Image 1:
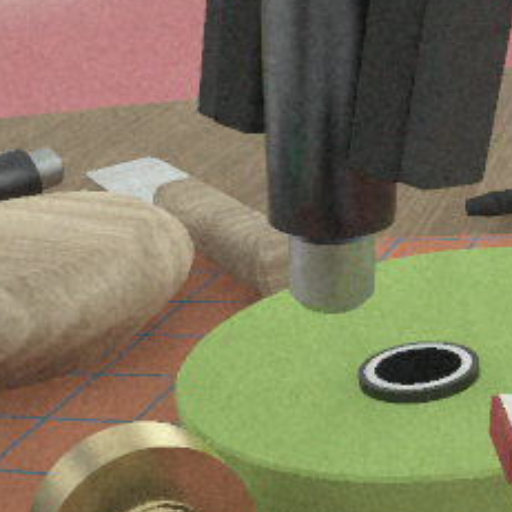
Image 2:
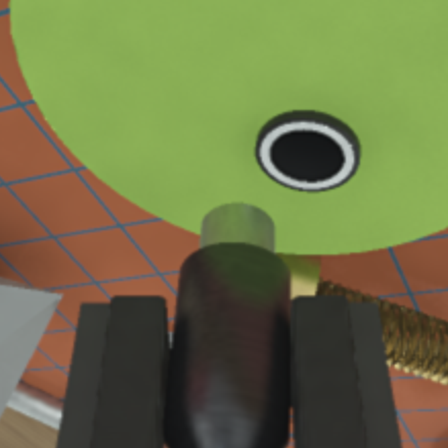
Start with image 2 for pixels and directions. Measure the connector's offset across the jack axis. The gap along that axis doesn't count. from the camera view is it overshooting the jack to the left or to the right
to the left
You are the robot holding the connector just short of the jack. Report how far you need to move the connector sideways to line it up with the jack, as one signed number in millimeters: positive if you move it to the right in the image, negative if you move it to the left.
+10.1 mm
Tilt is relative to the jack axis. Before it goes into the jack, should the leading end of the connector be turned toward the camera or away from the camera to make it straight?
toward
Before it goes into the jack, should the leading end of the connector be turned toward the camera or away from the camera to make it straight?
toward
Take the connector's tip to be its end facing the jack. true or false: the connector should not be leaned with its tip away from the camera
true
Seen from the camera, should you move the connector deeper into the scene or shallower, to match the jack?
Shallower
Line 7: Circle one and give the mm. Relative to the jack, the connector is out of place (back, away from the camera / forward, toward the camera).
Back, away from the camera, 7.7 mm
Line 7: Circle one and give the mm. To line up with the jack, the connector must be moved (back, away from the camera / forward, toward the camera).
Forward, toward the camera, 7.7 mm
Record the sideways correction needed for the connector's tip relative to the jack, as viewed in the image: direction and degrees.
Right, 7°
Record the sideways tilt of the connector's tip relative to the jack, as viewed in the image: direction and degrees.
Left, 7°
